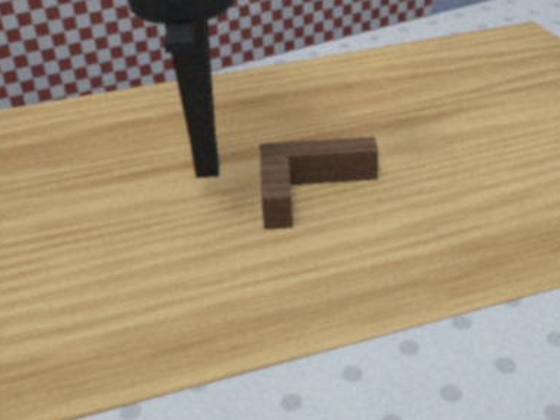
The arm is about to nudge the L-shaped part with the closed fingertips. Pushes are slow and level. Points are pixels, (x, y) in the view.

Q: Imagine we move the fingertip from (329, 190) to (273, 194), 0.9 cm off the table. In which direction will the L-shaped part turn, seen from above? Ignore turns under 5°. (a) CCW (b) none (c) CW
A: c
